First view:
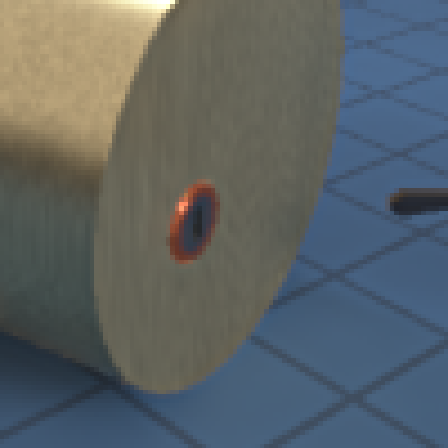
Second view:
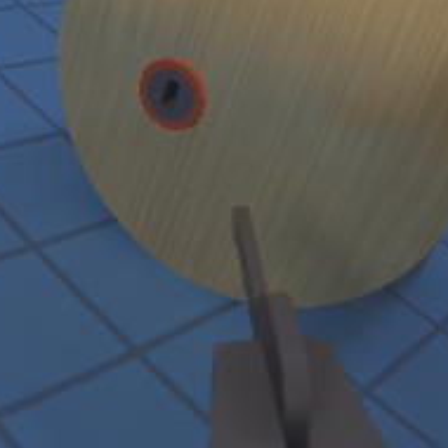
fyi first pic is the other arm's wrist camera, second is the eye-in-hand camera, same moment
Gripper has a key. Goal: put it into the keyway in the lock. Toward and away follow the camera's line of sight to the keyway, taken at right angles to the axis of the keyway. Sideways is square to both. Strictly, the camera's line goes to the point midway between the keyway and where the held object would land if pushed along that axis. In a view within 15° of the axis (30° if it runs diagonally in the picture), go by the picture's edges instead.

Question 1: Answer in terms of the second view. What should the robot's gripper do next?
Tilt the key's rear end 28.3° toward the top of the picture and 19.9° to the far side, pivoting on its tip. Twist it 14.6° clockwise, as seen from its rear end. Move the key 28.3 mm toward the top of the picture and 16.6 mm to the far side. Then push it straight in.
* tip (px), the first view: x=388, y=202
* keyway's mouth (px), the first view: x=197, y=224
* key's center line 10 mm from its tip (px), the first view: x=434, y=202
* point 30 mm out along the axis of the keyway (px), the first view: x=328, y=267
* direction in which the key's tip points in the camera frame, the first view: [-1.00, -0.01, -0.04]
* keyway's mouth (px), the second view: x=169, y=95
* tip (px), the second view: x=238, y=212
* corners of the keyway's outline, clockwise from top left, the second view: x=168, y=78, x=180, y=84, x=171, y=112, x=159, y=105
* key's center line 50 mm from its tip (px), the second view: x=280, y=412
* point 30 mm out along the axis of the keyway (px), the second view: x=95, y=137
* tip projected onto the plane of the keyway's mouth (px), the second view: x=294, y=159
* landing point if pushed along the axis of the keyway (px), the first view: x=273, y=168
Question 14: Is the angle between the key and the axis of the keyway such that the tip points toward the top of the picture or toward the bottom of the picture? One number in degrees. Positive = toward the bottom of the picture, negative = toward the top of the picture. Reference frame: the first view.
17.2
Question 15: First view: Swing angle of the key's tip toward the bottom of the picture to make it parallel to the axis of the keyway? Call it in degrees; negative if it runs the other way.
-17.2
